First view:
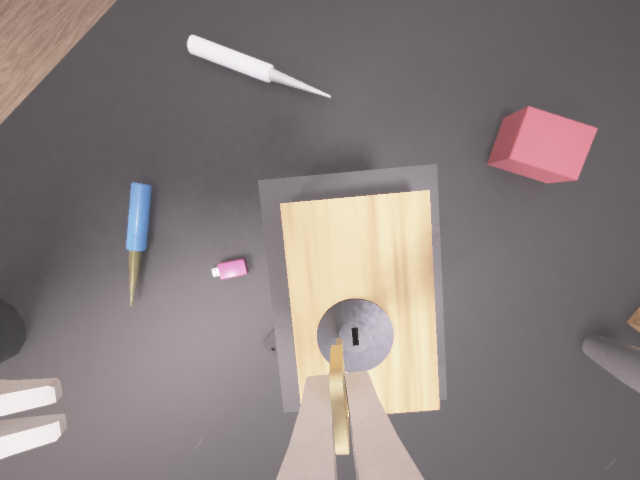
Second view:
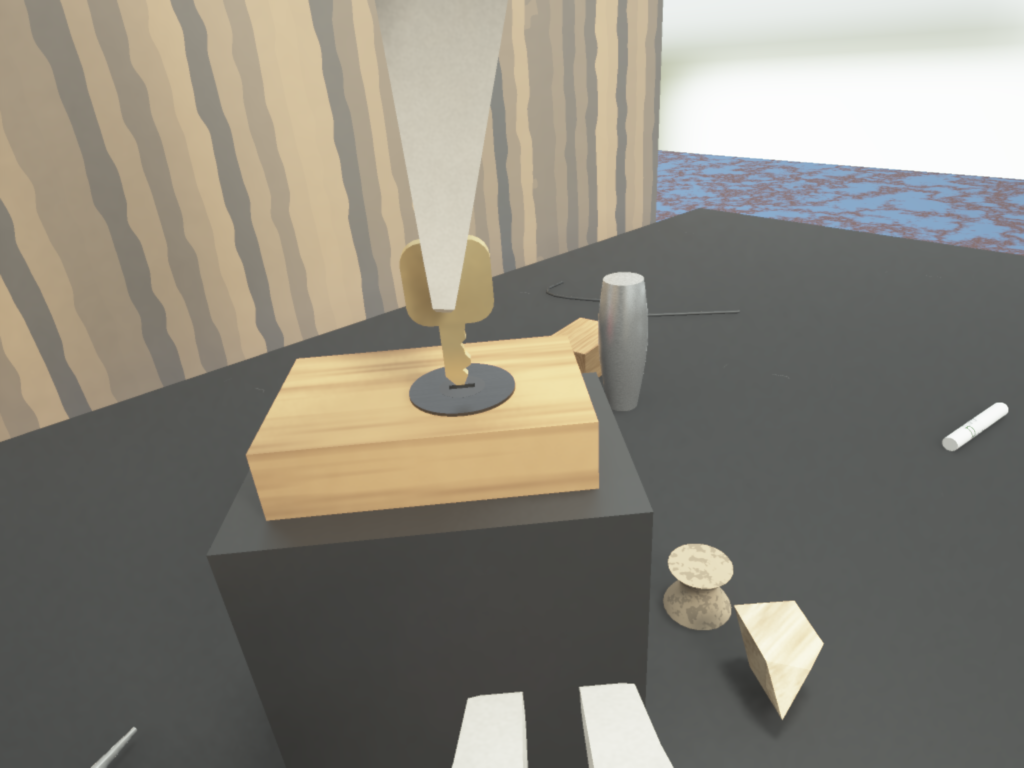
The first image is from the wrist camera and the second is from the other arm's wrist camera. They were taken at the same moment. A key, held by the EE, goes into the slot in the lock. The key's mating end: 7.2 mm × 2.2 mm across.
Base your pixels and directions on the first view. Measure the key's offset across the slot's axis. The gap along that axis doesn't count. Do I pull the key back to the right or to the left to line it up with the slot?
right
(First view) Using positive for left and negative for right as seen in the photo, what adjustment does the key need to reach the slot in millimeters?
-6.4 mm
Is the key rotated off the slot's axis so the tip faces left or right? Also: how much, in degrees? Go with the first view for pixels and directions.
right, 4°
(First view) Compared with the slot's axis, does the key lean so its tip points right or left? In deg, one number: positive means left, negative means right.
-4
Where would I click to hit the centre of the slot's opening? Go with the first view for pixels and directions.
(355, 336)
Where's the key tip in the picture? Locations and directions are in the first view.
(339, 343)
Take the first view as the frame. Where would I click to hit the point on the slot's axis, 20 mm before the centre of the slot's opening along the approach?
(362, 364)
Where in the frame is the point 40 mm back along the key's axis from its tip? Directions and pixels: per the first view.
(339, 422)
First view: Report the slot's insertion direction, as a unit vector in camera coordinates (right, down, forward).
[0.00, -0.11, 0.99]
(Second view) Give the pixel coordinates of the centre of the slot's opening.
(462, 386)
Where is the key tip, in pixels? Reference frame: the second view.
(460, 382)
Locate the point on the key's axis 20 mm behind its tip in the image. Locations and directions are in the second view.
(452, 316)
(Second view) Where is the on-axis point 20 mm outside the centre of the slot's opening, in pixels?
(454, 321)
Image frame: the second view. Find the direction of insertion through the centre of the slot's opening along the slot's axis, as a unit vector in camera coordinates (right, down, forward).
[0.07, 0.88, 0.46]
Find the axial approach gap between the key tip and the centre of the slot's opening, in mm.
4.5 mm
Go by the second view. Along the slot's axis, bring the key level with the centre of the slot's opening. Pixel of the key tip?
(462, 397)
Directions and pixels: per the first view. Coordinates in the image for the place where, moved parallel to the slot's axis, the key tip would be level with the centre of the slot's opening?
(339, 337)
